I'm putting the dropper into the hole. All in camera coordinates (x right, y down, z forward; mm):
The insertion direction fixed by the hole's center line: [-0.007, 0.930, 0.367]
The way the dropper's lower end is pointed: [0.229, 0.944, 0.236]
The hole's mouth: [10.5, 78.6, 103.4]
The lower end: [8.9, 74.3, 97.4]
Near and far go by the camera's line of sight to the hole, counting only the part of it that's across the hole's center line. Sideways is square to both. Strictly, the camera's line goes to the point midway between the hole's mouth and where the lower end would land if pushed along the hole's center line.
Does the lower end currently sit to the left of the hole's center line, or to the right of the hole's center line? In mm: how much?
Left, 1 mm
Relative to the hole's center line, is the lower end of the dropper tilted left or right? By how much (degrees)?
Right, 15 degrees
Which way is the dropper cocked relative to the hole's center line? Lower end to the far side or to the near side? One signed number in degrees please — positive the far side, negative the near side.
-5
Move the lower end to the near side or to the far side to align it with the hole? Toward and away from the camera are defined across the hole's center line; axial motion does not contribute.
Far side
